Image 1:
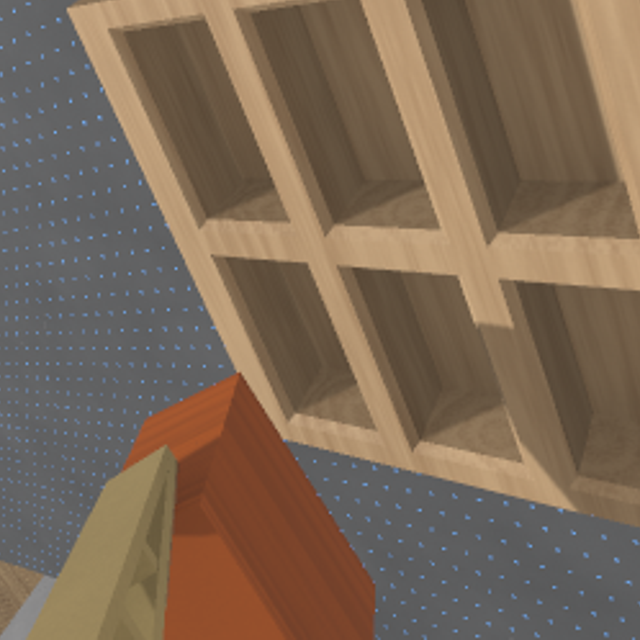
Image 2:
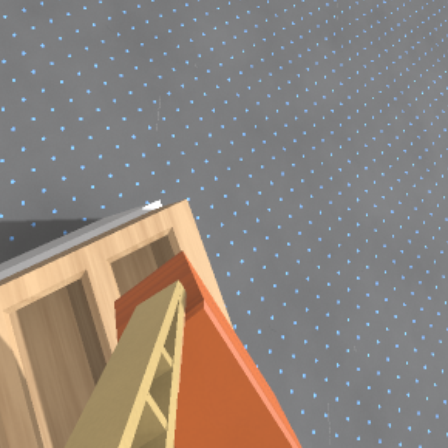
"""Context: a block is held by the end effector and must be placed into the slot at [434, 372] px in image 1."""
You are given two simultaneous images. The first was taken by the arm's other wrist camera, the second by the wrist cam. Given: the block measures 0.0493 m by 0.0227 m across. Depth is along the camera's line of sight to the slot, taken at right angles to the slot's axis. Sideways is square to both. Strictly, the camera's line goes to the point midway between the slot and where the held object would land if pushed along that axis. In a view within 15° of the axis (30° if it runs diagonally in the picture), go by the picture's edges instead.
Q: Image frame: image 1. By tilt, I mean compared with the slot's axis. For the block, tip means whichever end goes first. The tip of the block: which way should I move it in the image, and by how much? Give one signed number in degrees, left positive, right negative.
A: -13.2°

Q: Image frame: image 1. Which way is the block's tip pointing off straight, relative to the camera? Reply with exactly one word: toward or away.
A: away

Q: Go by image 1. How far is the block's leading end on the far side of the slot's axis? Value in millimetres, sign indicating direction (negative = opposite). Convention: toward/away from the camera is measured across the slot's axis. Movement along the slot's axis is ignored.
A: 13

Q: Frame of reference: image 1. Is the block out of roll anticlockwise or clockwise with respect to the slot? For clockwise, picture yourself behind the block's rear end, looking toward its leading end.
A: Anticlockwise

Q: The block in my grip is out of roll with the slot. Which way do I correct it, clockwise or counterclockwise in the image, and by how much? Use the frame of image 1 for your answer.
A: Clockwise, by 16.4°.

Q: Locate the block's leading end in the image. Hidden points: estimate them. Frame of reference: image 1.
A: (259, 496)

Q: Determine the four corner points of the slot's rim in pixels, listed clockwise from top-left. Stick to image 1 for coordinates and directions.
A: (347, 273), (454, 282), (521, 471), (417, 447)

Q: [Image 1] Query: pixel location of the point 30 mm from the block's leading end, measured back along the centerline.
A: (232, 626)

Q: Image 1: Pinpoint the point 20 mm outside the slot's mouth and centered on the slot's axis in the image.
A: (400, 449)

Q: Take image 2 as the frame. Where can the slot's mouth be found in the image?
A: (72, 380)

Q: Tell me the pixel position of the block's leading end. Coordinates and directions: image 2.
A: (194, 346)

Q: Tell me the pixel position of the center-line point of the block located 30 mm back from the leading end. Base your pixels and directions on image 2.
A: (216, 411)

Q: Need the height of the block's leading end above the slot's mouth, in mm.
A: 38 mm

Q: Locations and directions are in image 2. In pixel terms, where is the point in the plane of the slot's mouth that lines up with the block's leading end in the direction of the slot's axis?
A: (138, 341)

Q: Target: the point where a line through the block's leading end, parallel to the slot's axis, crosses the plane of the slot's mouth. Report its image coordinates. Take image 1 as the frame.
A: (338, 355)

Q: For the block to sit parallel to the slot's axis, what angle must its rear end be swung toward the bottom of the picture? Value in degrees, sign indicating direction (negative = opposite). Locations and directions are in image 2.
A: -25.5

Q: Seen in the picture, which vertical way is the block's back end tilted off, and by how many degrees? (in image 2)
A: Down, 25.5°

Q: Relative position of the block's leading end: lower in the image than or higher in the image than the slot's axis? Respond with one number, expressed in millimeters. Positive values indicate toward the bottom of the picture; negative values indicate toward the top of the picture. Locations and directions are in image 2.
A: -13

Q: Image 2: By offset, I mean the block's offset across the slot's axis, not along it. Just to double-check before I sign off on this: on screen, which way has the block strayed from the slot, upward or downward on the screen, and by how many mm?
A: Upward, 13 mm
